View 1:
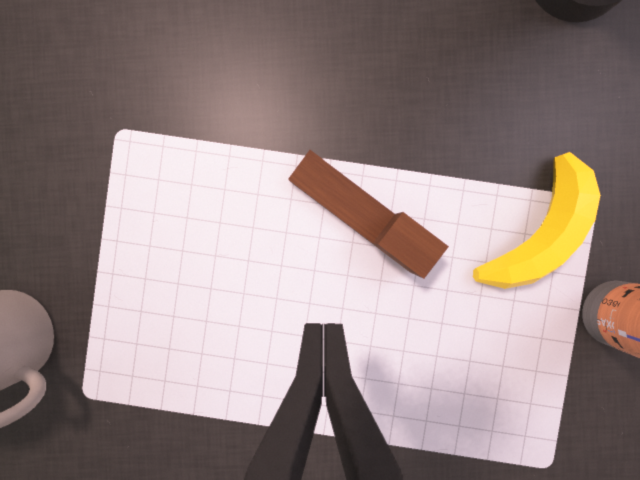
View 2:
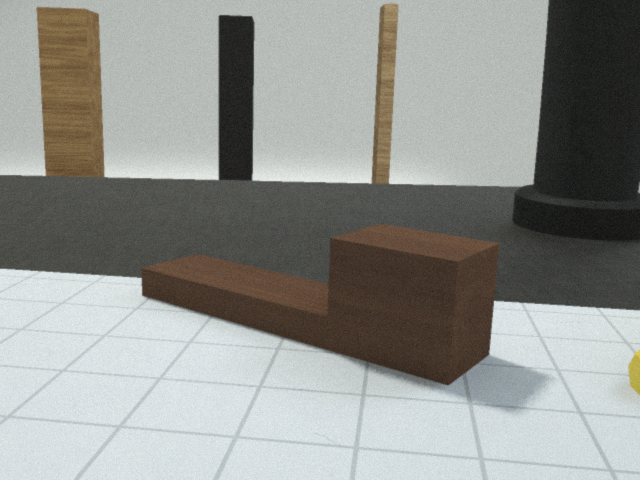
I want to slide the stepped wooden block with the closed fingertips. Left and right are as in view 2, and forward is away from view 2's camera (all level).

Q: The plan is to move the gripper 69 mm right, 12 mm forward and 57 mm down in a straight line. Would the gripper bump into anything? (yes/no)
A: no
